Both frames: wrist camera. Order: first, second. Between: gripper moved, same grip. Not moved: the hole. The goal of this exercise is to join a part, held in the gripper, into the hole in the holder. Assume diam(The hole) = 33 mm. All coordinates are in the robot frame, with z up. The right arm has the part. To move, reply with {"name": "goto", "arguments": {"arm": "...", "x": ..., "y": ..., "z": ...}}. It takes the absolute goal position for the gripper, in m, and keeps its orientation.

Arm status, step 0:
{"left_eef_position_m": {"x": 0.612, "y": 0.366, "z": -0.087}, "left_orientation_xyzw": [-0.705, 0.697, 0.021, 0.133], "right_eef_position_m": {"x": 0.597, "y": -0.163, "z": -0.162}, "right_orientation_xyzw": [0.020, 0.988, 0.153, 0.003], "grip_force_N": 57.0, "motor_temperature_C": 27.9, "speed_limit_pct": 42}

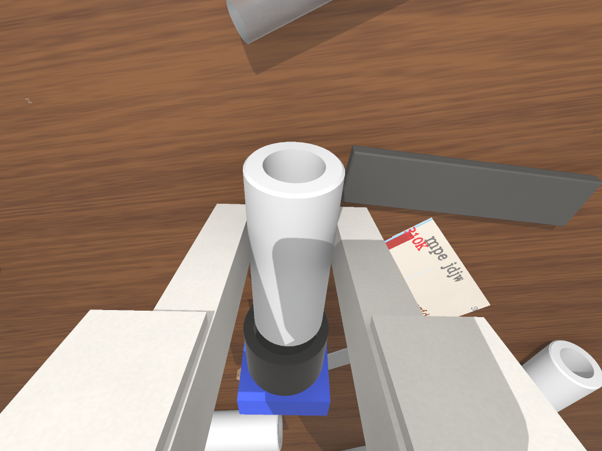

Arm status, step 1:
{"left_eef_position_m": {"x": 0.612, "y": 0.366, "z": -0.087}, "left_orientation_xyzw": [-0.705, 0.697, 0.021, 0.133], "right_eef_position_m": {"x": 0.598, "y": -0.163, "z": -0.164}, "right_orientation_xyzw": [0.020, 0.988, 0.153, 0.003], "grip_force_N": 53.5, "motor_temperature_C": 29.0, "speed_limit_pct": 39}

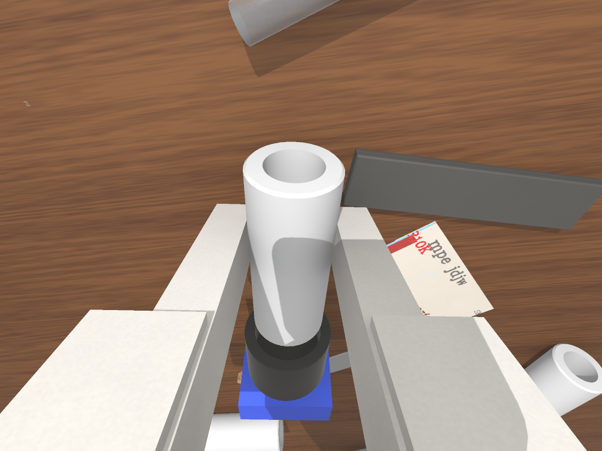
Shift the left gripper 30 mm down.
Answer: {"name": "goto", "arguments": {"arm": "left", "x": 0.612, "y": 0.366, "z": -0.117}}
